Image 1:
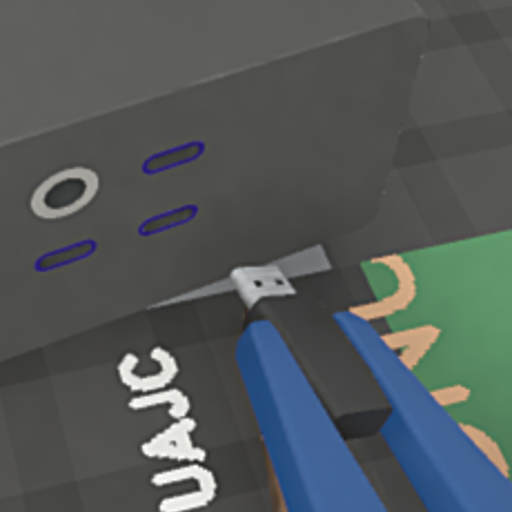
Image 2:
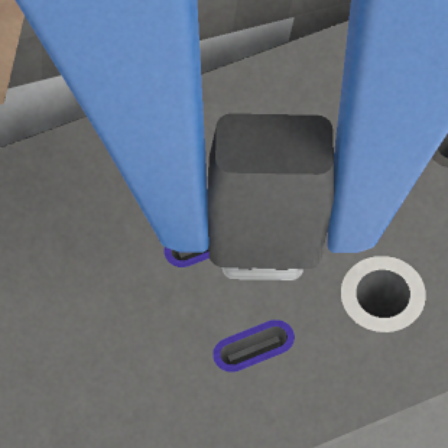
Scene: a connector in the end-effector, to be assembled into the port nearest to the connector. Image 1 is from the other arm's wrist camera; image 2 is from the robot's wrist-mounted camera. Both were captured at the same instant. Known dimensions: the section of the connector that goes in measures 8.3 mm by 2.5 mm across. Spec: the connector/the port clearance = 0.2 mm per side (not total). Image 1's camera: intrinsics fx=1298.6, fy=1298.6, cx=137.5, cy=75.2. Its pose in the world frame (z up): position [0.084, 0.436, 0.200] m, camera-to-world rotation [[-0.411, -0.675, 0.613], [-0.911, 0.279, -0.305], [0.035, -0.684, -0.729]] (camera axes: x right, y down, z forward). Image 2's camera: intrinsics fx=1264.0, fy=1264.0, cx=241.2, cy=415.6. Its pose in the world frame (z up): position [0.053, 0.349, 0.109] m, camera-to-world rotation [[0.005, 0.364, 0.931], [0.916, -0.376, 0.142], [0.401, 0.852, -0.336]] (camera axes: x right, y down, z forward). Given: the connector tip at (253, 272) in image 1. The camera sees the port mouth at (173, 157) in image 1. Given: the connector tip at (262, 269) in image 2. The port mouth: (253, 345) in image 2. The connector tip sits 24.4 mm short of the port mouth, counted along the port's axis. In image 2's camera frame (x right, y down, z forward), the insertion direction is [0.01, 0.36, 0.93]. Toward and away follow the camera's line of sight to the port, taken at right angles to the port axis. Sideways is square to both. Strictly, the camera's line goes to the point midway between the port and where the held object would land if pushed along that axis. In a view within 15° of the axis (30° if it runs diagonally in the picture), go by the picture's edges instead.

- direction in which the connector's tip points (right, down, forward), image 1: [-0.42, -0.60, 0.67]
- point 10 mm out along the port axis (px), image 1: (203, 206)

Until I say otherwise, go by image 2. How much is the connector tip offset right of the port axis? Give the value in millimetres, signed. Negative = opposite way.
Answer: 0.8

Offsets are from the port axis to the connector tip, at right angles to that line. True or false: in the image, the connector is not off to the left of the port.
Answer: True
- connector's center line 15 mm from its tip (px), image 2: (268, 205)

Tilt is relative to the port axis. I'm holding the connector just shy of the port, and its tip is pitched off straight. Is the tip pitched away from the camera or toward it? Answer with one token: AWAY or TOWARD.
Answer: AWAY

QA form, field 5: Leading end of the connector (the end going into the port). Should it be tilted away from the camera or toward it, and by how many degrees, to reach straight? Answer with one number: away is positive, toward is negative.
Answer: -5°
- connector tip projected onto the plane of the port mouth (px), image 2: (260, 364)

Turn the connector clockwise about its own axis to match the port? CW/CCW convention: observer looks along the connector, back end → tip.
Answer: no

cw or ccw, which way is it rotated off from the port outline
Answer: cw

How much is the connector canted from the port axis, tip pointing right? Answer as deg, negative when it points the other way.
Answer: -2

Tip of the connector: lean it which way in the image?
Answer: Right
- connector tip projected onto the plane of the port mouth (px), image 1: (176, 145)

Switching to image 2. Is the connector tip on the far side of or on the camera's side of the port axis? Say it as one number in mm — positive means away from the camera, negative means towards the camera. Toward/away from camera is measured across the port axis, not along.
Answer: -2.5

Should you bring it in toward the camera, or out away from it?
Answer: Out away from it
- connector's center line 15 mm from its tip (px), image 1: (309, 354)

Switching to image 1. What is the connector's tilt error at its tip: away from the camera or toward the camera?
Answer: The tip is off by 5° away from the camera.

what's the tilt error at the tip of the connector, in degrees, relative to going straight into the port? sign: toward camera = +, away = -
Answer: -5°
